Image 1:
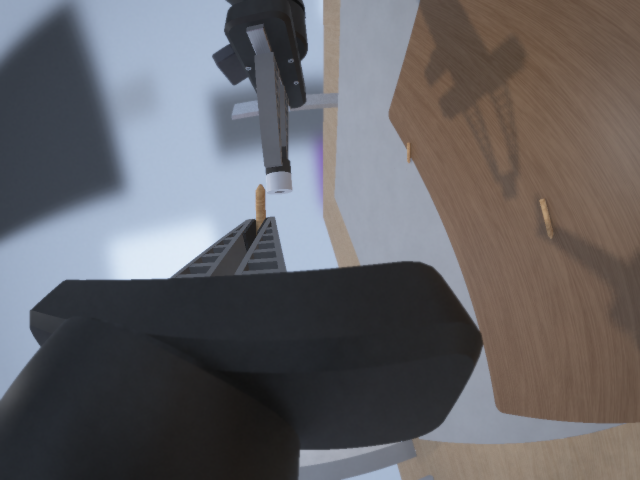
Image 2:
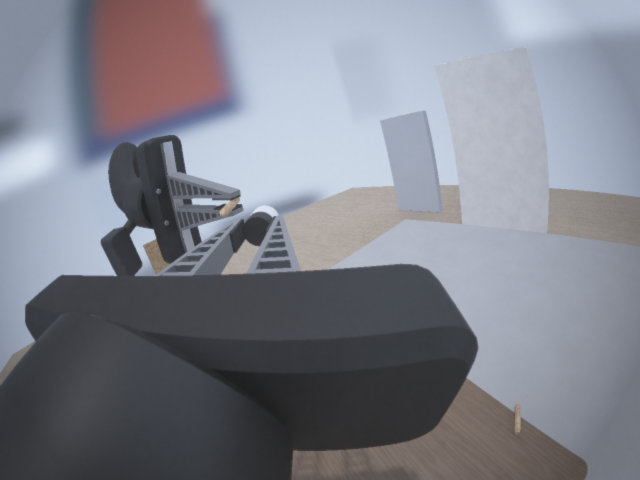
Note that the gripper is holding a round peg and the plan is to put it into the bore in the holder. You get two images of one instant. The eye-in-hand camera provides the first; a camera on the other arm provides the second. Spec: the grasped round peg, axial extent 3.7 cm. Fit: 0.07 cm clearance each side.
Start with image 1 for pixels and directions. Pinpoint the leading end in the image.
[260, 184]
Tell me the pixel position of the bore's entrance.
[279, 191]
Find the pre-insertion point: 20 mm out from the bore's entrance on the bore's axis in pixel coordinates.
[281, 217]
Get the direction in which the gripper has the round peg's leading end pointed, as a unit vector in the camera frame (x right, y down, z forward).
[-0.03, -1.00, 0.00]
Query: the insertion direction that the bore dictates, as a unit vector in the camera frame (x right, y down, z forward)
[-0.09, -1.00, 0.00]
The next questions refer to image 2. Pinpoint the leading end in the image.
[221, 215]
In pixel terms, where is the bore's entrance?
[265, 219]
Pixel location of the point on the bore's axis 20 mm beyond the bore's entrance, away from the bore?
[270, 210]
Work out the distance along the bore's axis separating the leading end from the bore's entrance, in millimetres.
0.6 mm
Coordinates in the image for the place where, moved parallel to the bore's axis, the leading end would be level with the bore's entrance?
[221, 215]
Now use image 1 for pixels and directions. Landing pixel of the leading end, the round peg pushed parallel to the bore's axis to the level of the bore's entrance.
[260, 183]
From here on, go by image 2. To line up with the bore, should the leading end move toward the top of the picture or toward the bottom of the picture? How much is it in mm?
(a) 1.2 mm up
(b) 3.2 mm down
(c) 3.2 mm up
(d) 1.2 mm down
b
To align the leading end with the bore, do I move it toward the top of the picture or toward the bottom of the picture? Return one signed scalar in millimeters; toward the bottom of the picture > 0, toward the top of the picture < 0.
3.2
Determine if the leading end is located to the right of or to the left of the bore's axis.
Left
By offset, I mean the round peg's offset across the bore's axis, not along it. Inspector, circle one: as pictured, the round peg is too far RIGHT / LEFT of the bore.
Left
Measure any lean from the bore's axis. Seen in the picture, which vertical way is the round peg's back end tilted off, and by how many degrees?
Up, 3°
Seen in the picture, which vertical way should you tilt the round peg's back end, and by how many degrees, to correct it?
Down, 3°
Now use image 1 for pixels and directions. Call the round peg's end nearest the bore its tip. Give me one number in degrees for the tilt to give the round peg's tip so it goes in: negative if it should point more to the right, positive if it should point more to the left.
+3°
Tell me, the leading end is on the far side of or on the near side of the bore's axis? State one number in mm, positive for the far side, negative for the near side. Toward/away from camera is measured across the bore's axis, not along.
-30.8
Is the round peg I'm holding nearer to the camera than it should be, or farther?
It's nearer than it should be.
